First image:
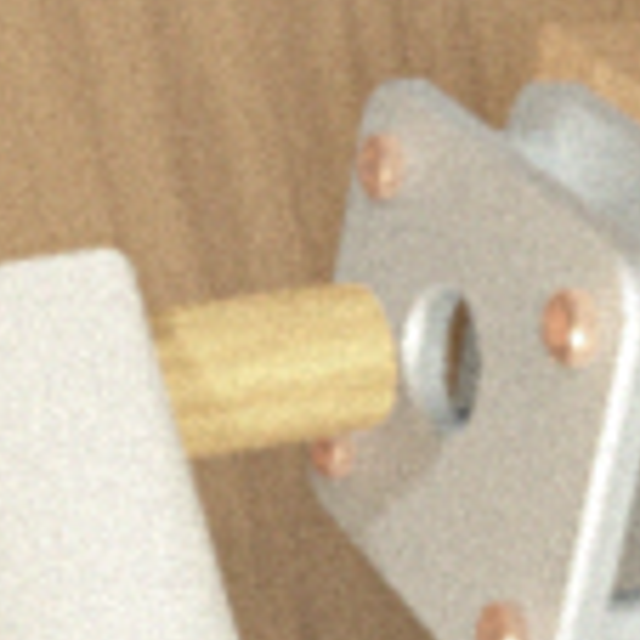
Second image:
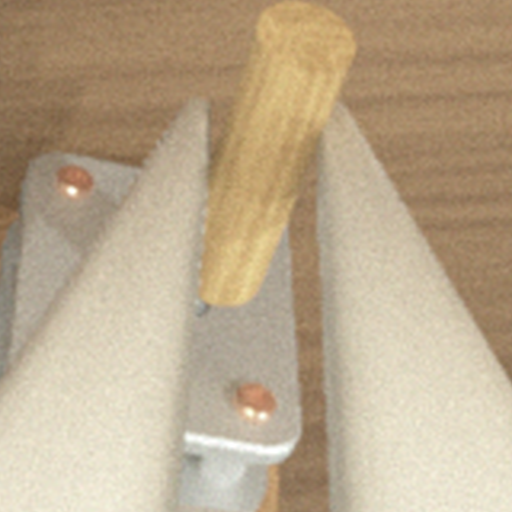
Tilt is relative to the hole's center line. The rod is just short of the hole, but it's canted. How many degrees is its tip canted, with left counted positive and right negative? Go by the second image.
-3°
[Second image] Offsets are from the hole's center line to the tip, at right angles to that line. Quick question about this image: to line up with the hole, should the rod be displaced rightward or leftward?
It should be displaced leftward.
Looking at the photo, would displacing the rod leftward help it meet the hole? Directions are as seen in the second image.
Yes
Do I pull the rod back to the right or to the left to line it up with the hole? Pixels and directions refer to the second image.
left
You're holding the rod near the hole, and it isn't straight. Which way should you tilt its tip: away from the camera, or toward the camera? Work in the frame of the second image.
toward
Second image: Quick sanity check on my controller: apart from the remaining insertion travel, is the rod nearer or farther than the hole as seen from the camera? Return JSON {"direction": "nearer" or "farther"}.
{"direction": "nearer"}
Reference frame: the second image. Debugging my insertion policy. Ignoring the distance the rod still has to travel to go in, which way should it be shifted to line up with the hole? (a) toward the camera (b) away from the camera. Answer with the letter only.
b
